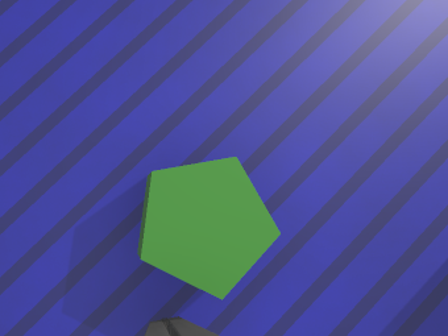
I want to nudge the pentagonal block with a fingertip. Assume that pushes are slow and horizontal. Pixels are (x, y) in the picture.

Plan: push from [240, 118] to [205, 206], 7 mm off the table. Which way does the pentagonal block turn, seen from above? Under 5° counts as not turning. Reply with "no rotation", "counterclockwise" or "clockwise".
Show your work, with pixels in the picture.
In the picture, it goes mostly down.
The center of mass is at [200, 222].
The push's line passes through the center of mass.
Pushing down, through the center of mass, slides it with almost no turn.
Answer: no rotation
